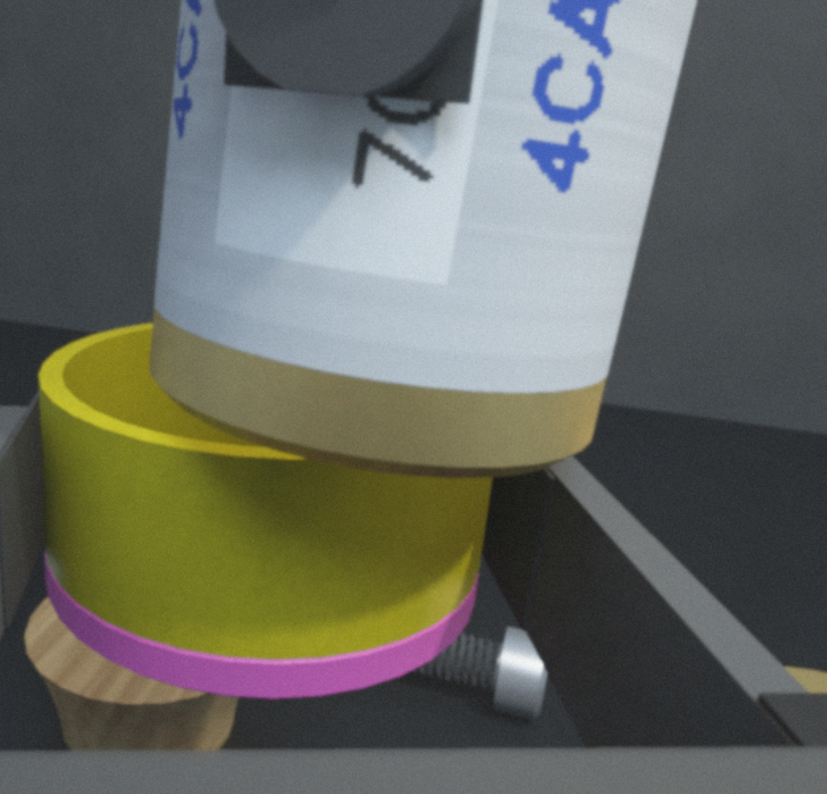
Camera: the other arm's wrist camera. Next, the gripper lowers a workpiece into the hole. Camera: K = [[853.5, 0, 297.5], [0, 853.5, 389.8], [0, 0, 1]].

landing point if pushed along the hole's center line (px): (364,417)
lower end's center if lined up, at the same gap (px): (274,356)
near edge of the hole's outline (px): (255,446)
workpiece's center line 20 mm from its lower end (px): (391,243)
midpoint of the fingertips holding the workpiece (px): (419,103)
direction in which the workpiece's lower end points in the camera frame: [-0.13, 0.95, 0.27]
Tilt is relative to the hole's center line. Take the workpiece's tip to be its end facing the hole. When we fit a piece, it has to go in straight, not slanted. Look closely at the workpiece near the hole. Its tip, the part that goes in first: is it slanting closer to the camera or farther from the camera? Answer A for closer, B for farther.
A
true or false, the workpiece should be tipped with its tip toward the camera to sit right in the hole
false
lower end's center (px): (365,400)
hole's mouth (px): (273,371)
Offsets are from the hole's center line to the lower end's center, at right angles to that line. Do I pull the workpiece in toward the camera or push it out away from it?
Push it out away from the camera, 17 mm.
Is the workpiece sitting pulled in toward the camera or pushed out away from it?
Pulled in toward the camera, 17 mm.
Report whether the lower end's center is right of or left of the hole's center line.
right
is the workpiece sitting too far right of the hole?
yes
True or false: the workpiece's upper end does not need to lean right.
true
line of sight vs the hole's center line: 73°
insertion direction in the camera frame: [-0.06, 0.95, 0.31]
